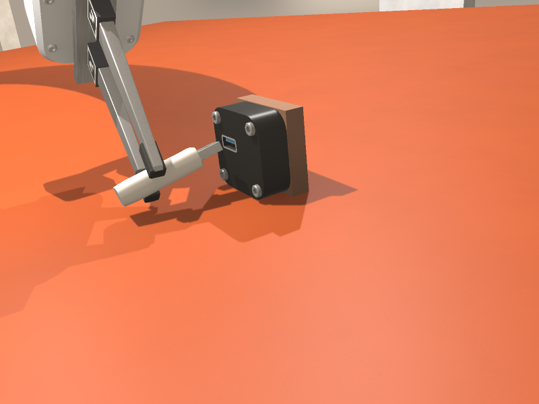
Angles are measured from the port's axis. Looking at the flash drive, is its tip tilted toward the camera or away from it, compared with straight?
toward
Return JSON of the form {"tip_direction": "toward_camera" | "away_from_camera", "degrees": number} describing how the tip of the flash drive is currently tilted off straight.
{"tip_direction": "toward_camera", "degrees": 10}
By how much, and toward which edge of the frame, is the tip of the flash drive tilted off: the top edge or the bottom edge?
12° toward the top edge
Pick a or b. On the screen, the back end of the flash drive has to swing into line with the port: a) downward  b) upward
b
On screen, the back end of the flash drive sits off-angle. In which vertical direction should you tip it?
Up
